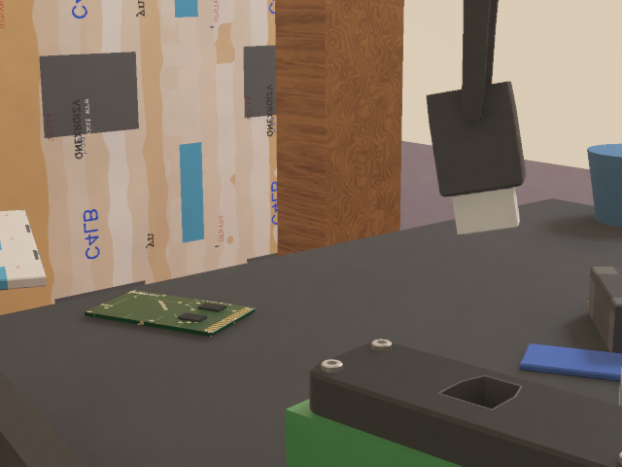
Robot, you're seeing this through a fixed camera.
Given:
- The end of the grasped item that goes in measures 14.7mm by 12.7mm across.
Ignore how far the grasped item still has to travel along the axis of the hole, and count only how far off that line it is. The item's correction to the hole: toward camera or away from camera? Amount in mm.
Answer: Toward camera, 4.3 mm.

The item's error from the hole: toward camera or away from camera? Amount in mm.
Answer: Away from camera, 4.3 mm.

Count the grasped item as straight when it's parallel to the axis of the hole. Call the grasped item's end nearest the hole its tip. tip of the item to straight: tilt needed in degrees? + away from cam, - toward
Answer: +6°

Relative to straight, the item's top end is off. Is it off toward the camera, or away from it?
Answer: away

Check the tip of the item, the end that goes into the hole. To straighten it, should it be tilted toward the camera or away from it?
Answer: Away from it

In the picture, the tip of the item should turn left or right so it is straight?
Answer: left

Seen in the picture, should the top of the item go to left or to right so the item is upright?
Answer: right

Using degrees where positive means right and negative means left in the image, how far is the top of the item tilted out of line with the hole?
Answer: -11°
